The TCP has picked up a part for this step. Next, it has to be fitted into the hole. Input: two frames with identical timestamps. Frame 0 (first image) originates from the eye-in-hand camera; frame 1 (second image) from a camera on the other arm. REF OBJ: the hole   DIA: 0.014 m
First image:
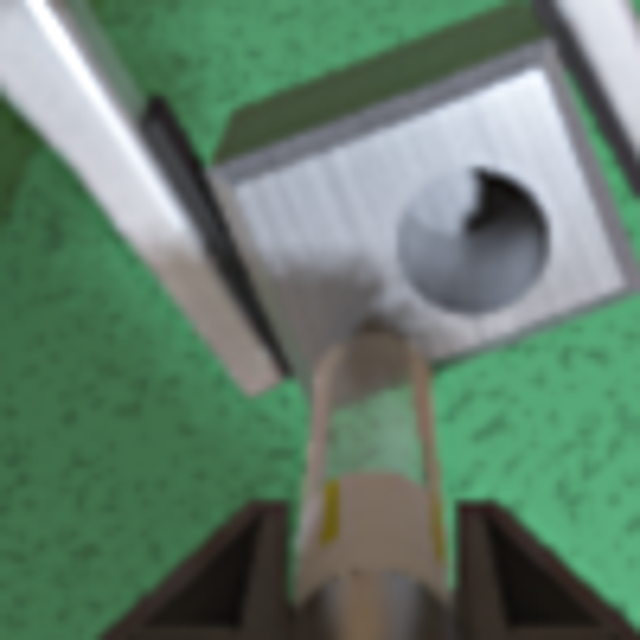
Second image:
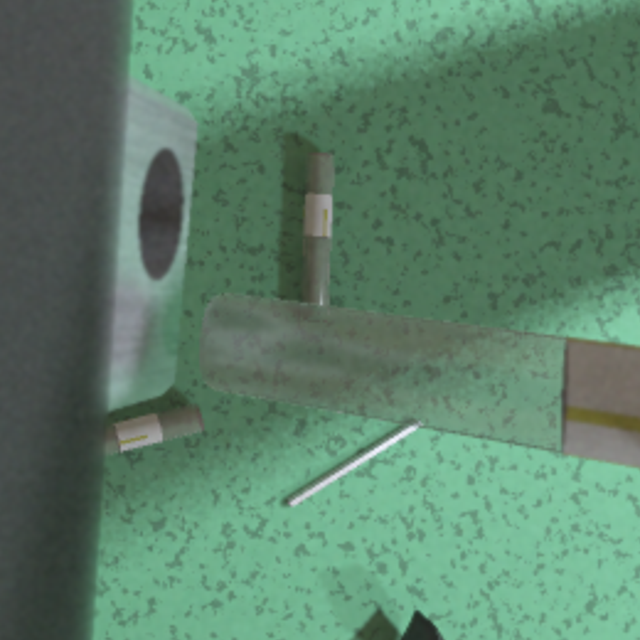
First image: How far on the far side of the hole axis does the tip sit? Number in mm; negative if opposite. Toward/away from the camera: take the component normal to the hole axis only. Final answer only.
+11
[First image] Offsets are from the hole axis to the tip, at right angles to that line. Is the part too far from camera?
Yes
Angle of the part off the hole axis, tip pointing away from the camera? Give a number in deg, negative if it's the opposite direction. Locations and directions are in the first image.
0
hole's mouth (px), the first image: [473, 242]
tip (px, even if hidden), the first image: [373, 383]
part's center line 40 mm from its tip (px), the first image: [373, 578]
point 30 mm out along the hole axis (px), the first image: [495, 348]
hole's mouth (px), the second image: [162, 214]
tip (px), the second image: [212, 339]
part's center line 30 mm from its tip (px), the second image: [528, 388]
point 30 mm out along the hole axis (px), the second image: [482, 243]
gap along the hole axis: 4 mm
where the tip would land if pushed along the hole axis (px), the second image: [175, 333]
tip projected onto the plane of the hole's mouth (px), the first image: [373, 368]
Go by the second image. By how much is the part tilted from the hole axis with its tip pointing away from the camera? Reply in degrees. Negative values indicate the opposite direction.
0
